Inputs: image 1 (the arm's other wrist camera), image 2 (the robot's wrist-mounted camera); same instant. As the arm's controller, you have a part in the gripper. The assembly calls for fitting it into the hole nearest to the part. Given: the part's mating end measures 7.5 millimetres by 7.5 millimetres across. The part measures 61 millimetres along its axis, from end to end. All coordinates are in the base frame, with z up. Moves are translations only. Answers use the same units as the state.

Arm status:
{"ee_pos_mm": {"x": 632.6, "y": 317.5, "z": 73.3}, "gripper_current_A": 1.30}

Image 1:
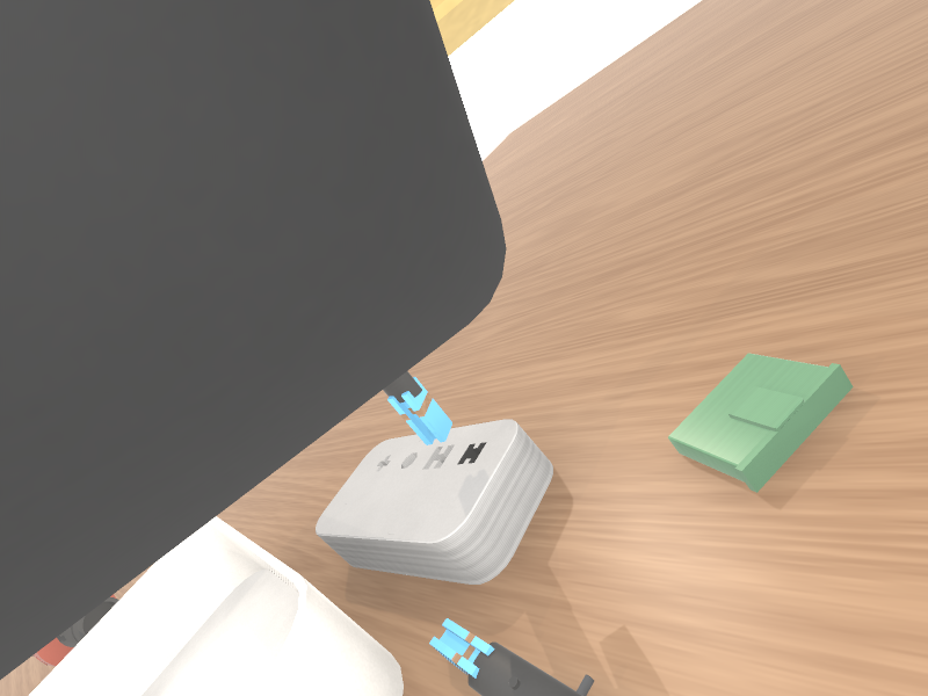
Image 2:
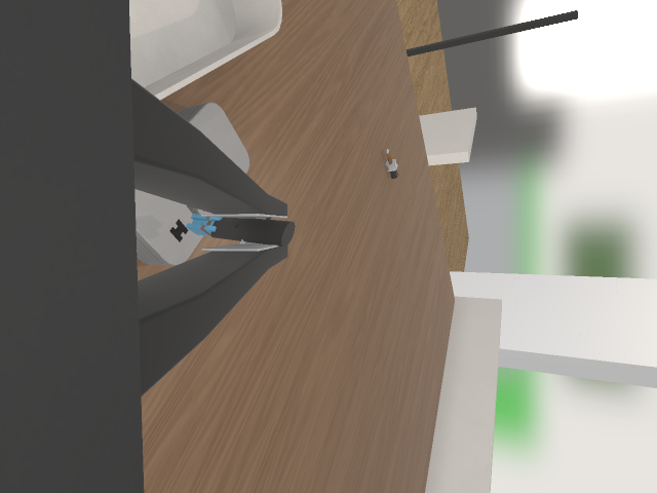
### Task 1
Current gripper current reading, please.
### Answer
1.30 A
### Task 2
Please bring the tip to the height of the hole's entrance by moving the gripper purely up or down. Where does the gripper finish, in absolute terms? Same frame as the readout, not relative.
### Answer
{"x": 632.6, "y": 317.5, "z": 60.8}
